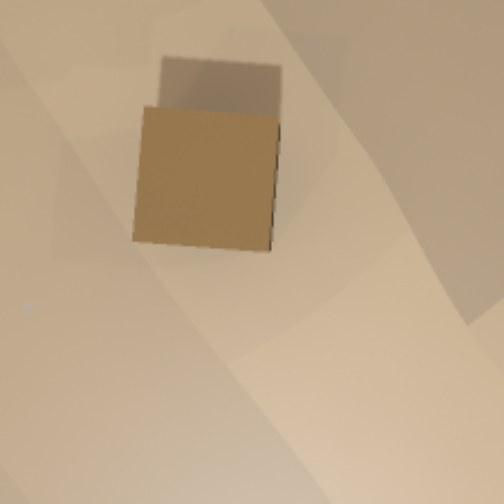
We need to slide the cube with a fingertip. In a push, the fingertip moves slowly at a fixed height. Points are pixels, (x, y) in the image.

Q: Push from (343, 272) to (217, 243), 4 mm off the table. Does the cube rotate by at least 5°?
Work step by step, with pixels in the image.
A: In the image, it goes mostly left.
The center of mass is at (212, 183). Projected to the push's height, it's at (216, 186).
The push's line passes below the center of mass.
Pushing left, below the center of mass, turns it clockwise.
Answer: Yes.
